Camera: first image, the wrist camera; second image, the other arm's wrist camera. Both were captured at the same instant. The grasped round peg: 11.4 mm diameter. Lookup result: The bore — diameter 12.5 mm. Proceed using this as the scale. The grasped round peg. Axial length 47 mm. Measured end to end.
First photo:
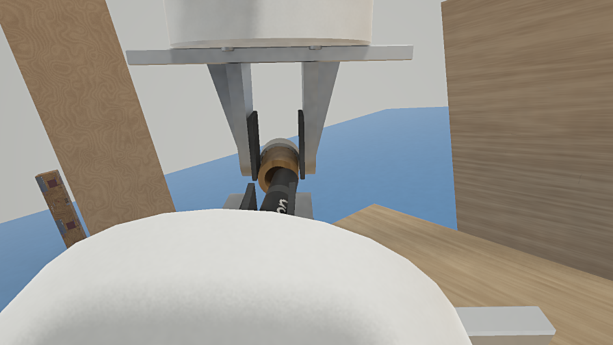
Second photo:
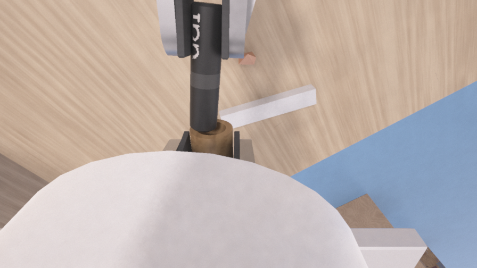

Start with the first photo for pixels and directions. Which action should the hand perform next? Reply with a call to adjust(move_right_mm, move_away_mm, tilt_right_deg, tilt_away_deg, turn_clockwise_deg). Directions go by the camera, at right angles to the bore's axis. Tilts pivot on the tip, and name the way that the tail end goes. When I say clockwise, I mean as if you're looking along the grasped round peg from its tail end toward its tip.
adjust(-3.3, 0.5, 6, -1, 0)

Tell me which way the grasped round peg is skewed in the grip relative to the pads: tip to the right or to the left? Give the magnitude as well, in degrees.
Right, 3.8°
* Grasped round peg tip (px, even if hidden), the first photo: (285, 179)
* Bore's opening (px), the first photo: (278, 179)
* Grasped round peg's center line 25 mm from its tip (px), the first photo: (277, 205)
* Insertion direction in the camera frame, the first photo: [-0.05, -0.37, 0.93]
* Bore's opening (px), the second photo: (211, 128)
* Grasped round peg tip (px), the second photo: (203, 126)
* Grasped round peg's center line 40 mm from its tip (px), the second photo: (207, 24)
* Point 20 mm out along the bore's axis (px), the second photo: (208, 82)
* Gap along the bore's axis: 0.6 mm
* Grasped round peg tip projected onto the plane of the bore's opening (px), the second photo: (203, 128)
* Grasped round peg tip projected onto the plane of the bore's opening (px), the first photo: (285, 178)
